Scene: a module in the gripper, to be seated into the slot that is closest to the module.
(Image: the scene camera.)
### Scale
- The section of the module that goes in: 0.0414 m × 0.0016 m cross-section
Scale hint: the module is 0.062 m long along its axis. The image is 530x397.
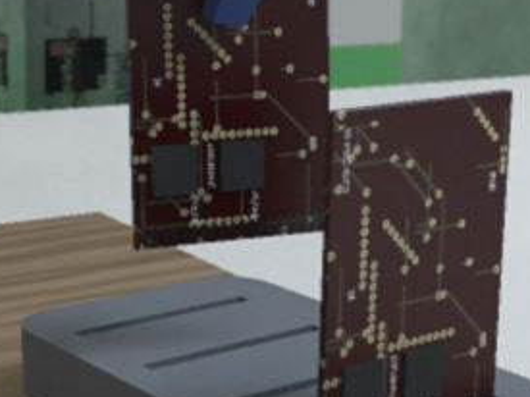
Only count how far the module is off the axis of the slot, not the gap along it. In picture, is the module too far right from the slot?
No

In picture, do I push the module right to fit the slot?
Yes

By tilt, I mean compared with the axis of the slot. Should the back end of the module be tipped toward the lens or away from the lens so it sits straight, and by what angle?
Toward the lens, 4°

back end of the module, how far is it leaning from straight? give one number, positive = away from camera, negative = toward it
+4°

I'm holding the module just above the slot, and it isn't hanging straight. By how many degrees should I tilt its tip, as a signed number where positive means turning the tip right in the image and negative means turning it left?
-2°

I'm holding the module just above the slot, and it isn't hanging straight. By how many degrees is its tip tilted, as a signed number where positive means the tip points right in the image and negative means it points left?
2°
